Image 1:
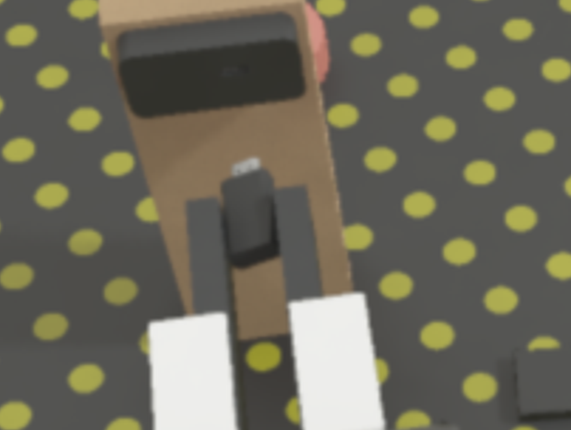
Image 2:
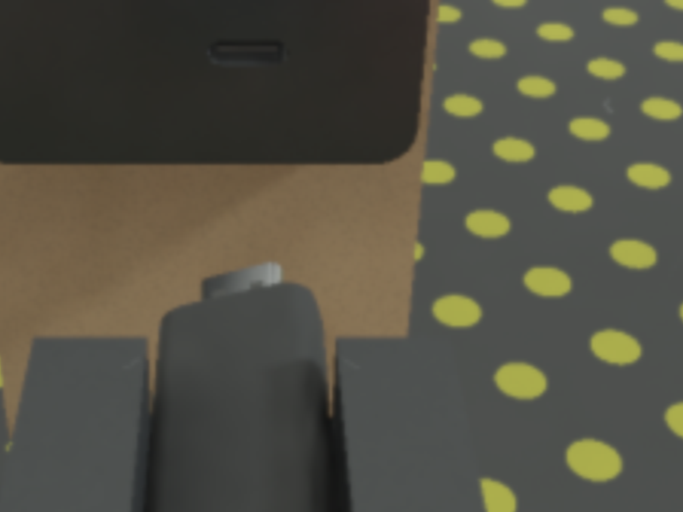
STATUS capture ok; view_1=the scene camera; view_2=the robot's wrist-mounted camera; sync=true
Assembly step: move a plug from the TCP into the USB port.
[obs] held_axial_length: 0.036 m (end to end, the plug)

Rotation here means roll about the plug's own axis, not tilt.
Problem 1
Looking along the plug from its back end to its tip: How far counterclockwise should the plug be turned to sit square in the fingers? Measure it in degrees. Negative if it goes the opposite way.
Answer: -16.1
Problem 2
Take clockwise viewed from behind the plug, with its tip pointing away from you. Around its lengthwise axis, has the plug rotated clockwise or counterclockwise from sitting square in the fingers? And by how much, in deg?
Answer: counterclockwise, 16.1°
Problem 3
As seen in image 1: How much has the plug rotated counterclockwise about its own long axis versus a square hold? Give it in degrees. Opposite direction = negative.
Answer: 16.1
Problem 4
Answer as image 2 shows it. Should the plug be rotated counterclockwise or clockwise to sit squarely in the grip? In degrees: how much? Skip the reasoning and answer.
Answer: clockwise, 16.1°
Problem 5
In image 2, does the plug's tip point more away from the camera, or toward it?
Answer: away
